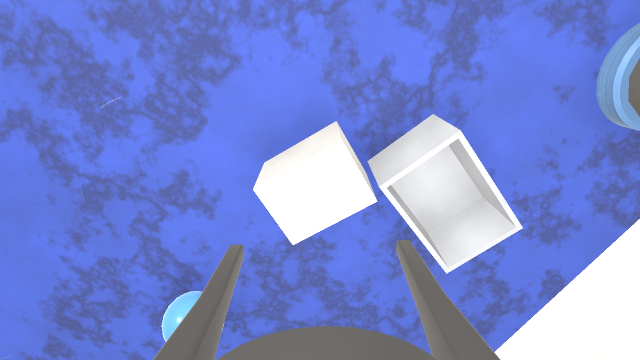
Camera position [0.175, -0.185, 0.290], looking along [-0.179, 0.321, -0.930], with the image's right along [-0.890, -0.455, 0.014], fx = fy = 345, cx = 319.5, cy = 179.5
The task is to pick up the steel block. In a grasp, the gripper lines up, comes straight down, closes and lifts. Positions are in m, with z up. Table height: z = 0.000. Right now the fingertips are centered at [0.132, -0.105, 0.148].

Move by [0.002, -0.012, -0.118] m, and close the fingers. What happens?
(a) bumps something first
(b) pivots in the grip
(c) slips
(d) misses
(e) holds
c
